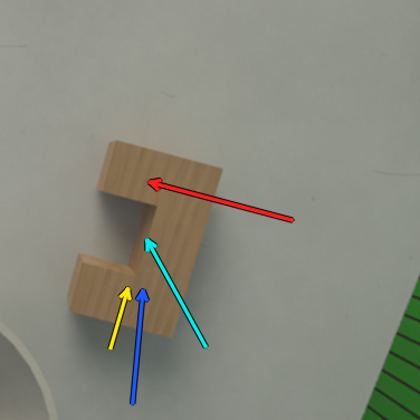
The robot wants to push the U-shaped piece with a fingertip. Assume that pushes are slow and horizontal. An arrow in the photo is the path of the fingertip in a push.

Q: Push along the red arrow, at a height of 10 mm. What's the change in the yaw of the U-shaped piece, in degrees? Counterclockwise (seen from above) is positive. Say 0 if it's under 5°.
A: 38
